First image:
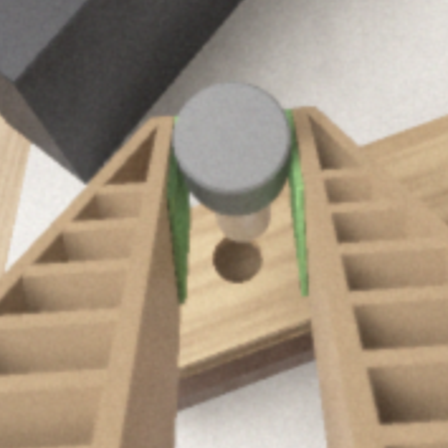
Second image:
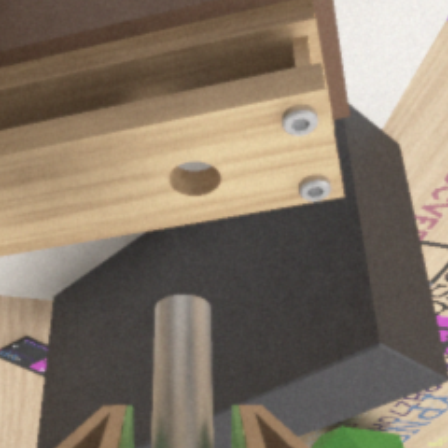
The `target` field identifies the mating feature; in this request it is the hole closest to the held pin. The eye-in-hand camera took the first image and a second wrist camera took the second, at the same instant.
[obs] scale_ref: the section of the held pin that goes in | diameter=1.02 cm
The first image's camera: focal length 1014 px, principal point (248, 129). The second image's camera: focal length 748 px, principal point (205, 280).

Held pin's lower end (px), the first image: (243, 214)
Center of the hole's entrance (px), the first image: (237, 258)
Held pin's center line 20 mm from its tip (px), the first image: (239, 187)
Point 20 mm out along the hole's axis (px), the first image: (233, 239)
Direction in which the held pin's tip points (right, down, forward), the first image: [0.03, 0.31, 0.95]
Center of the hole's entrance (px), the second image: (194, 179)
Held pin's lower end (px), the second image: (183, 309)
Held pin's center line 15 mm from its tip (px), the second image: (182, 383)
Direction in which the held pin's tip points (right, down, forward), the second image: [-0.01, -0.84, 0.55]
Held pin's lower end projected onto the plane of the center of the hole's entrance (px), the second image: (183, 187)
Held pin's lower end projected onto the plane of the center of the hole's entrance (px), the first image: (248, 245)

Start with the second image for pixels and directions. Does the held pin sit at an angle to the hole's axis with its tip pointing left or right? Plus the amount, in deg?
0°

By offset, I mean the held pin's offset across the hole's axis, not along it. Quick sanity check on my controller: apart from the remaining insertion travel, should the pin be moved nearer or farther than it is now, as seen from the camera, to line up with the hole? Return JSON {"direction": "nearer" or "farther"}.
{"direction": "nearer"}

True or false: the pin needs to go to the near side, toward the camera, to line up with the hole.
True

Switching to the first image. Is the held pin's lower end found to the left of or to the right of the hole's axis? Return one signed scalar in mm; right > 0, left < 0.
2.2

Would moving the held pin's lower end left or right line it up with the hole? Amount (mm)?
Left, 2.2 mm

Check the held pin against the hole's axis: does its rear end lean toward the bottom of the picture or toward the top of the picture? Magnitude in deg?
0°
